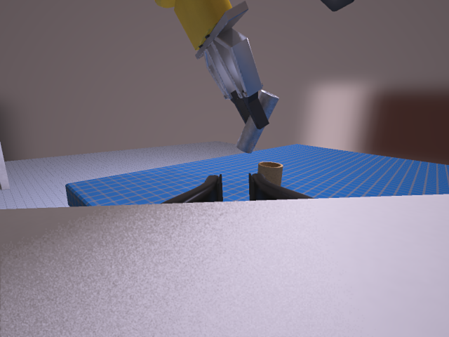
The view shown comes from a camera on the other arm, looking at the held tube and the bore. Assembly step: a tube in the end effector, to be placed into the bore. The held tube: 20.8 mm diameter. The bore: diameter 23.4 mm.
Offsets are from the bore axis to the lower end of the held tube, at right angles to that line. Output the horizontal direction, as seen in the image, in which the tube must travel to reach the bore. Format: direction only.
right
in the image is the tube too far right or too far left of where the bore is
too far left
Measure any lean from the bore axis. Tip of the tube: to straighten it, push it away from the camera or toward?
Toward
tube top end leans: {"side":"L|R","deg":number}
{"side":"R","deg":21.6}
